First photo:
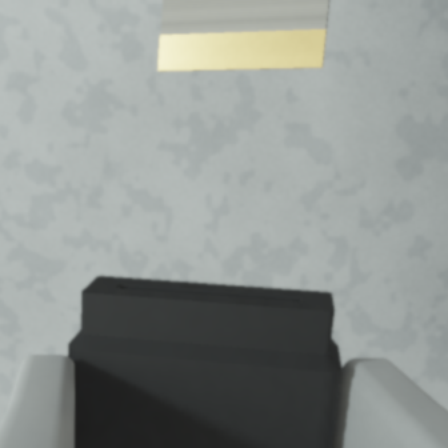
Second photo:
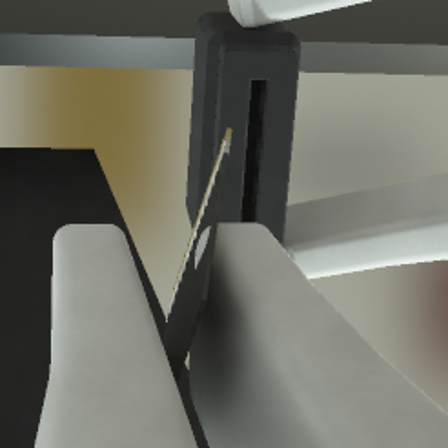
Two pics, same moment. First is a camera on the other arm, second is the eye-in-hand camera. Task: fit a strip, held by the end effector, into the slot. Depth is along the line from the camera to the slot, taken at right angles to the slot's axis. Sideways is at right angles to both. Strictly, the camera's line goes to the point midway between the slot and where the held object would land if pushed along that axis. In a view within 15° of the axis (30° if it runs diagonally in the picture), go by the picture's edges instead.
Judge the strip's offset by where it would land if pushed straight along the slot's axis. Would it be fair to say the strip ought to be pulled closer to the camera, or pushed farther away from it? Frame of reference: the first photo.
pulled
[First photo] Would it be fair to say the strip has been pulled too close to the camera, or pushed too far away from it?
pushed
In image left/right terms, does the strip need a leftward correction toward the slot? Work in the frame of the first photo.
Yes
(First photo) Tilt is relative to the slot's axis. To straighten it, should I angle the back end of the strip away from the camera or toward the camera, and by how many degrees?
Toward the camera, 8.7 degrees
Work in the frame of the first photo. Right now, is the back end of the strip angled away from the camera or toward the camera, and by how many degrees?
Away from the camera, 8.7 degrees
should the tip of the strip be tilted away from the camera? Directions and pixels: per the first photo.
yes
